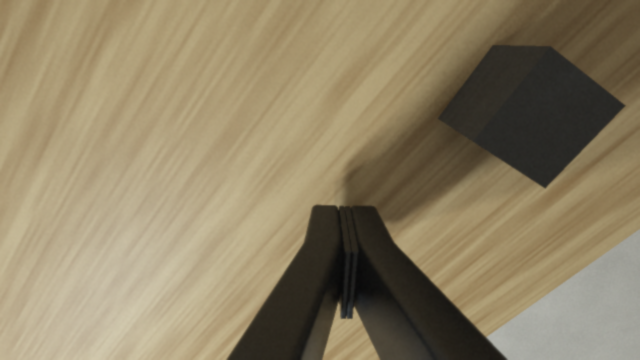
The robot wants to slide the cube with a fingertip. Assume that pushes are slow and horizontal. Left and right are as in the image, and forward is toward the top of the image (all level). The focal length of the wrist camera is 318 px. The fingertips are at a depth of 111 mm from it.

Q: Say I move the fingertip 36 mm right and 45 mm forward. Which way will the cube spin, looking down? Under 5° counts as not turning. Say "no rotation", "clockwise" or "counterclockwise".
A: clockwise

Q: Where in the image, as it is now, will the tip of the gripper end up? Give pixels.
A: (469, 106)
